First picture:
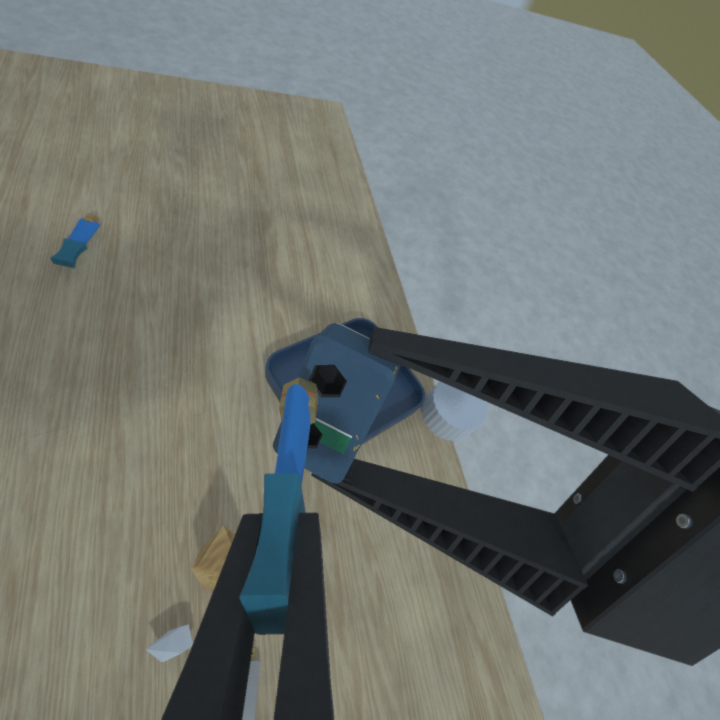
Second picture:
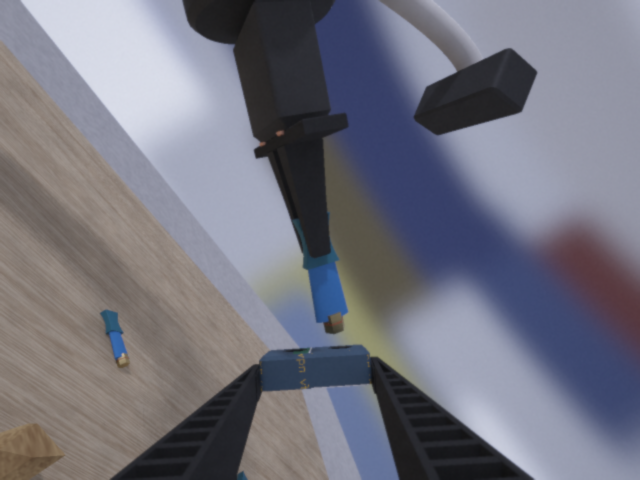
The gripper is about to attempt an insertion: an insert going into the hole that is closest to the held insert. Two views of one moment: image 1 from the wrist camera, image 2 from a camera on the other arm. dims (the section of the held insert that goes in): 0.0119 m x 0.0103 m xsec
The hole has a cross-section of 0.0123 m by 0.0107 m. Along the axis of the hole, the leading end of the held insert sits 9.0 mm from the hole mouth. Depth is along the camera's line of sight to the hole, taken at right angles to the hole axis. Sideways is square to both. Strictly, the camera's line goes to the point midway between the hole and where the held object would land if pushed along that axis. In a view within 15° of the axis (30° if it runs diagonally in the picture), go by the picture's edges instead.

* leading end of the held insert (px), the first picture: (301, 390)
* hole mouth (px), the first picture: (327, 381)
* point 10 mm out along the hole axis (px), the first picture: (317, 394)
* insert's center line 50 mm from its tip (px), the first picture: (279, 543)
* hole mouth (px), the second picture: (340, 347)
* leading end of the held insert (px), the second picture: (335, 329)
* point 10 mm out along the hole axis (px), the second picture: (339, 328)
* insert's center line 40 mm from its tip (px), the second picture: (320, 261)
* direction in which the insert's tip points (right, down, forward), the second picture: [0.20, 0.96, 0.19]
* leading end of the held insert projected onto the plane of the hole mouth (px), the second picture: (336, 346)
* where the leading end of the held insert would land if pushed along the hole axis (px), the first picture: (311, 379)
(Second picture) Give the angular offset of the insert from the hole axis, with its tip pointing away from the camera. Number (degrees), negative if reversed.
20
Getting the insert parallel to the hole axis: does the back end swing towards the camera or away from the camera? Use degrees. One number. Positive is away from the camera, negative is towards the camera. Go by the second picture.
20
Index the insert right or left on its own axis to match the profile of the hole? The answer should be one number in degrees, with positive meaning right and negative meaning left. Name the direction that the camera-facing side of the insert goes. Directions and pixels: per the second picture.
-21
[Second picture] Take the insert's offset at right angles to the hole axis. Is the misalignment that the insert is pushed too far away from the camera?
Yes
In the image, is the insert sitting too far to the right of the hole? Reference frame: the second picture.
No
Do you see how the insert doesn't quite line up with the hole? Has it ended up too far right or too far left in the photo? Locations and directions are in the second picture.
It's ended up too far left.
